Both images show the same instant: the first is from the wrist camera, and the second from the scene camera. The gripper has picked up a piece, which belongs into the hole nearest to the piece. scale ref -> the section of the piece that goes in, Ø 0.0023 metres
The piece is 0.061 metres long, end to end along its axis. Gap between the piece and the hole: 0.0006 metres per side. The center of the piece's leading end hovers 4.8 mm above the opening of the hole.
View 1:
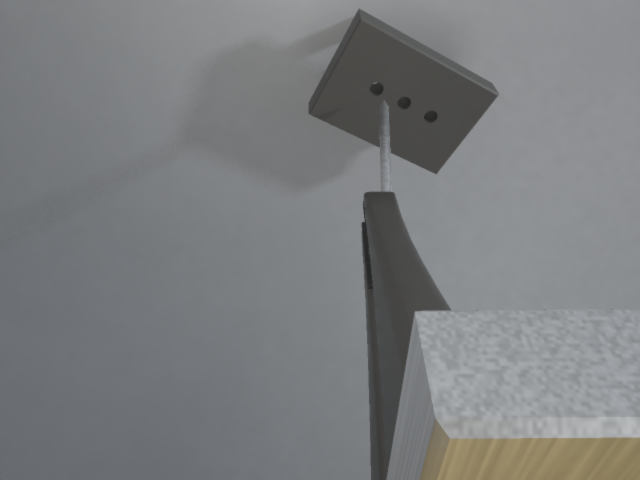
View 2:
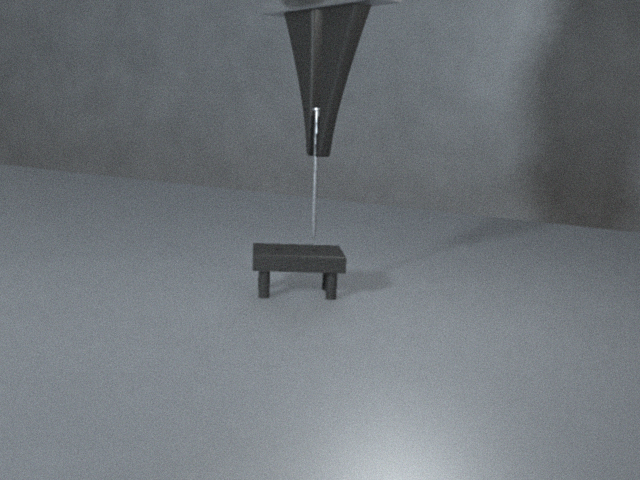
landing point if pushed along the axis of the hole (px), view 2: [313, 250]
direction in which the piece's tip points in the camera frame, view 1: [0.07, -0.74, 0.66]
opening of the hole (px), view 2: [316, 250]
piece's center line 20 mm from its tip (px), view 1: [385, 149]
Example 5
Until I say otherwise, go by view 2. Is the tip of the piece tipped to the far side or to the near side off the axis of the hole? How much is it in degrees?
9 degrees to the near side
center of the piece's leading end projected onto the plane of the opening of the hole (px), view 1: [381, 91]
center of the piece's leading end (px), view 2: [313, 240]
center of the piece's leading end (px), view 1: [383, 99]
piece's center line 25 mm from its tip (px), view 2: [315, 186]
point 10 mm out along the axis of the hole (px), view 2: [317, 229]
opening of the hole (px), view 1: [376, 89]
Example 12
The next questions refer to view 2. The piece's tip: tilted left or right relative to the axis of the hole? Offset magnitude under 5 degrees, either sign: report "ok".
ok
